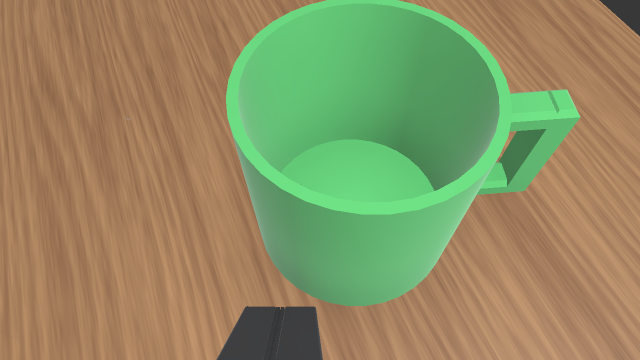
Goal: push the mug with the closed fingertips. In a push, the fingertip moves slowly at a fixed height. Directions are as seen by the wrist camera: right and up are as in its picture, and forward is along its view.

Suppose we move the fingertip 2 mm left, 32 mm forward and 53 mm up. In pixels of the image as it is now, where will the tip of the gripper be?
(281, 128)

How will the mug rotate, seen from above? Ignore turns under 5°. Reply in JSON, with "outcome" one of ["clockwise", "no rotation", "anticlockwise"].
{"outcome": "clockwise"}
